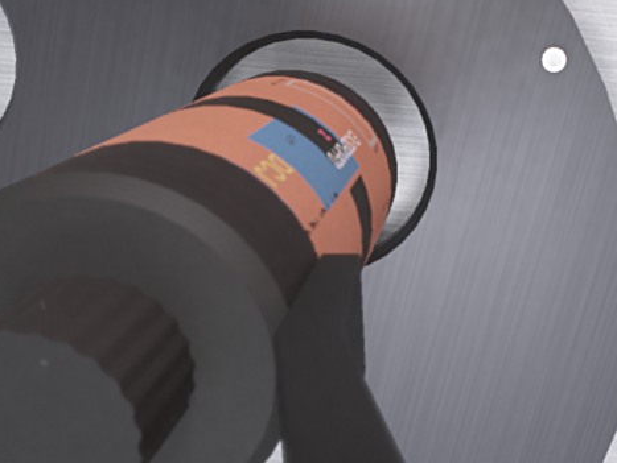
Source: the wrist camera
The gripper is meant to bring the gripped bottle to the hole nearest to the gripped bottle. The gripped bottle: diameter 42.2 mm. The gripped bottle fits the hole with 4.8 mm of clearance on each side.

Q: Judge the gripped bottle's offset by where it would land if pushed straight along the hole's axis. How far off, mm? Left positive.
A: 1 mm
